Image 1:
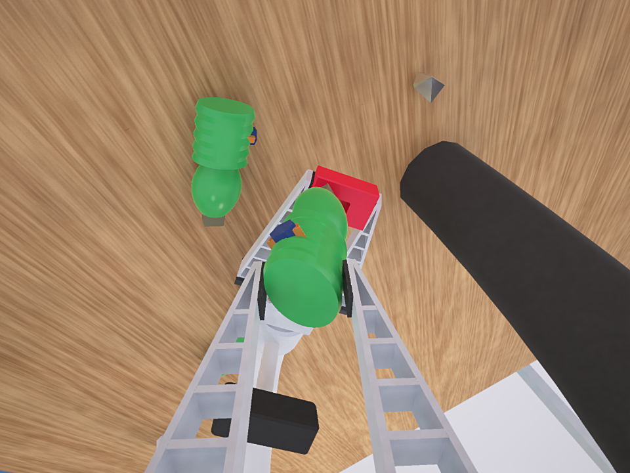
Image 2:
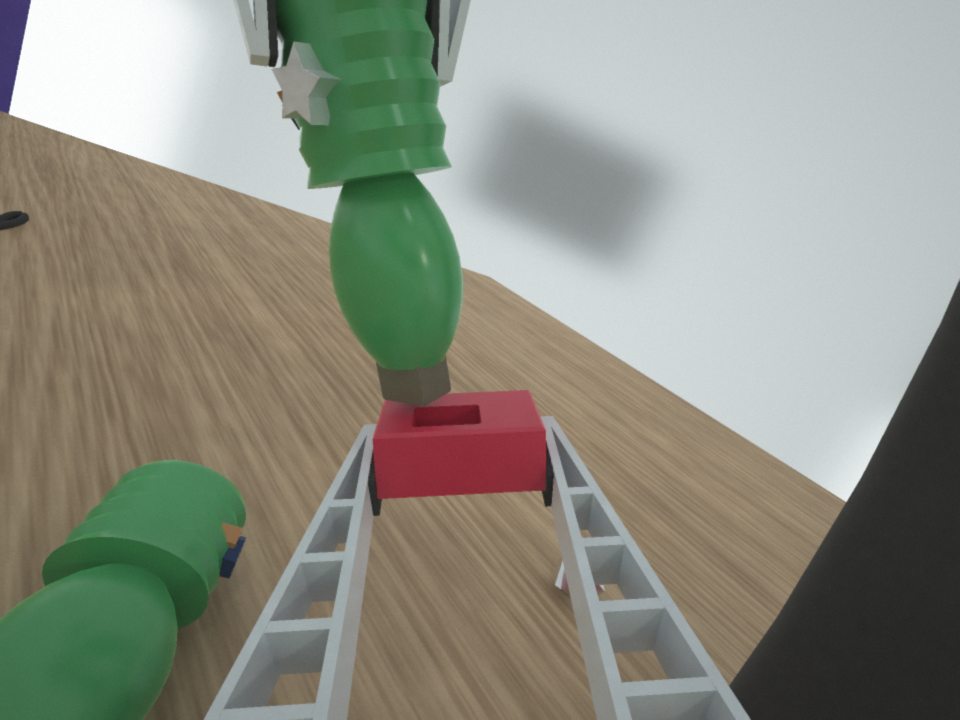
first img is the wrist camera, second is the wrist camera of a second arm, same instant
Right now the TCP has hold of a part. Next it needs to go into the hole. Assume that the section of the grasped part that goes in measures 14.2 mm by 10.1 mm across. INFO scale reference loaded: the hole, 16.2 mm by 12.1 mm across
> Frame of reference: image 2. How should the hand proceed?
Swing the part's back end 6.1° right, pivoting on its leading end. Turn it 39.4° counterclockwise, as seen from its back end. Move the part 6.8 mm right and 6.7 mm to the near side. Then slide it straight in.
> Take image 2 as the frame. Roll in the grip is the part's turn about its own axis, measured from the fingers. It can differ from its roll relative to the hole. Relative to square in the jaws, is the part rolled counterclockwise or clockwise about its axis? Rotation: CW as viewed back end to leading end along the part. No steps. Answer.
counterclockwise
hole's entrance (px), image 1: (334,207)
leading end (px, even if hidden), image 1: (326,197)
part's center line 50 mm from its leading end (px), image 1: (315,241)
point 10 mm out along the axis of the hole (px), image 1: (334,215)
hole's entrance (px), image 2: (446,415)
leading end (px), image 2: (417,395)
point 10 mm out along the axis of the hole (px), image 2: (444,375)
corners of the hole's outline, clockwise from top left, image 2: (414,407), (478,404), (481,423), (411,427)
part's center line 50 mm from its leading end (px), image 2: (379,186)
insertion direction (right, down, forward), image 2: [0.03, 0.96, 0.29]
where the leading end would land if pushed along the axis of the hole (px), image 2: (418,406)
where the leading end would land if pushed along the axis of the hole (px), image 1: (326,194)
